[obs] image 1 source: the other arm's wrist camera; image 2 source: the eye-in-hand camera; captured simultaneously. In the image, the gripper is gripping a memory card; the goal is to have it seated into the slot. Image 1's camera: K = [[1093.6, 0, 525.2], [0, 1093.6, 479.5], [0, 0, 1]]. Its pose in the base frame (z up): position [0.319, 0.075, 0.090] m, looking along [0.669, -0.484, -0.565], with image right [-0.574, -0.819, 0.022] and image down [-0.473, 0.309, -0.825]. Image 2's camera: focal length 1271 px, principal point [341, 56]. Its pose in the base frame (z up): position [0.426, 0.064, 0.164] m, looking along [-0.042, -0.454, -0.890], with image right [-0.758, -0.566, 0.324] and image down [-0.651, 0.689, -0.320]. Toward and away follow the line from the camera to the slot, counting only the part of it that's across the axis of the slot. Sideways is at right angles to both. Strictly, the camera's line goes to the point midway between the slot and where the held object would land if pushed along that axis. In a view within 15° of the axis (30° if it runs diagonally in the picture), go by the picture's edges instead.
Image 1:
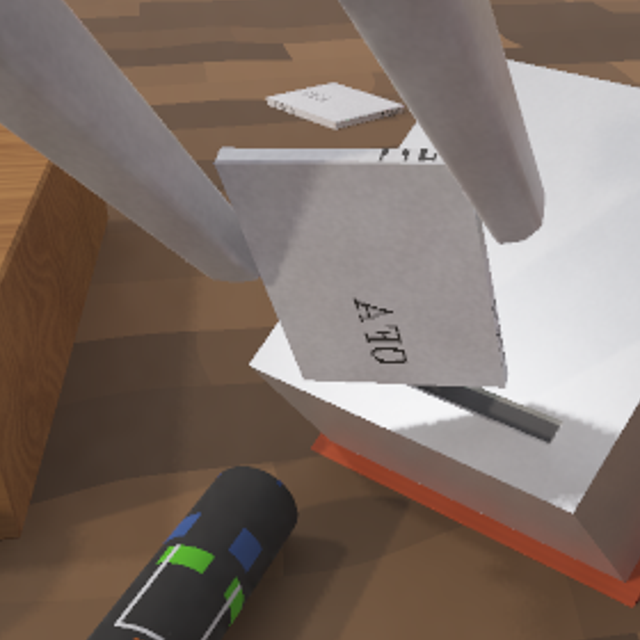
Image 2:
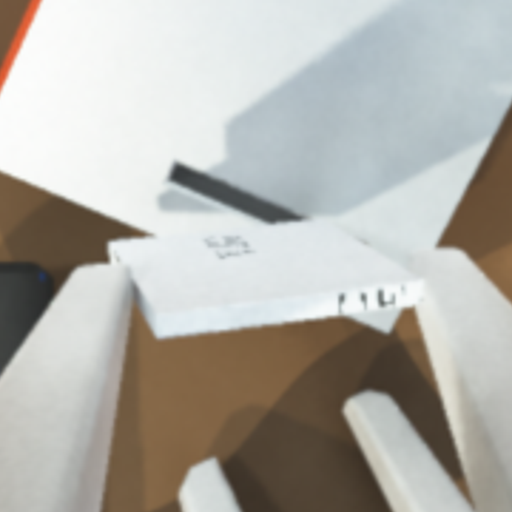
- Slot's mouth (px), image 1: [470, 398]
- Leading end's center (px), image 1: [405, 378]
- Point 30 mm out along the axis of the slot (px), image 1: [353, 247]
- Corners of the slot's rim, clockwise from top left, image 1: [400, 358], [558, 423], [547, 441], [390, 374]
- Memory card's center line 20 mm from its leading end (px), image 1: [368, 250]
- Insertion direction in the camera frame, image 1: [0.33, 0.42, 0.84]
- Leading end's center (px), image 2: [219, 239]
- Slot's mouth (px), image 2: [268, 214]
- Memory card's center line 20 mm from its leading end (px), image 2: [262, 278]
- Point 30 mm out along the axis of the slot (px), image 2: [277, 328]
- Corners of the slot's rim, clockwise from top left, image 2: [176, 163], [366, 246], [357, 263], [167, 182]
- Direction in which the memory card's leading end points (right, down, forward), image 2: [-0.30, -0.05, 0.95]
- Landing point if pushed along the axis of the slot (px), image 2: [219, 218]
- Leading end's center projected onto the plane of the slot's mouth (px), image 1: [427, 404]
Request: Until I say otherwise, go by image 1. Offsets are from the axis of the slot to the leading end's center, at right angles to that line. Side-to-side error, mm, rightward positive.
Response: -4.5 mm
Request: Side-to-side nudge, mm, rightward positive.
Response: 4.5 mm
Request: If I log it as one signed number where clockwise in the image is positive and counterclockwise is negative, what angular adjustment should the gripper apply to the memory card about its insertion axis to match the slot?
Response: 27°
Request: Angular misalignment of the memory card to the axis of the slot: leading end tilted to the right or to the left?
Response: Left
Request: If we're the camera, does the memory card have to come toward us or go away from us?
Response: toward us
